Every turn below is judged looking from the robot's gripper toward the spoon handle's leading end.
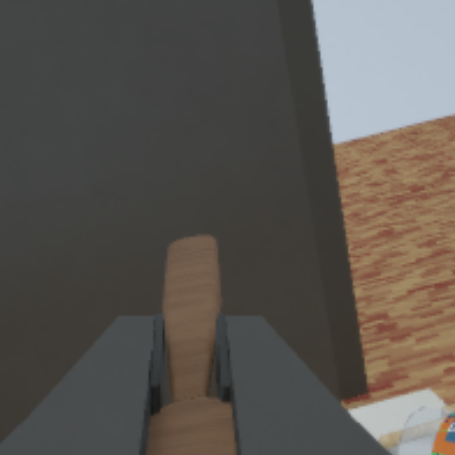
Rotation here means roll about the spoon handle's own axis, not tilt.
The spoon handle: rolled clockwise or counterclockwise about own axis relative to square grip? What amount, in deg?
Counterclockwise, 12 degrees
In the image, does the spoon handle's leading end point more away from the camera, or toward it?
Away
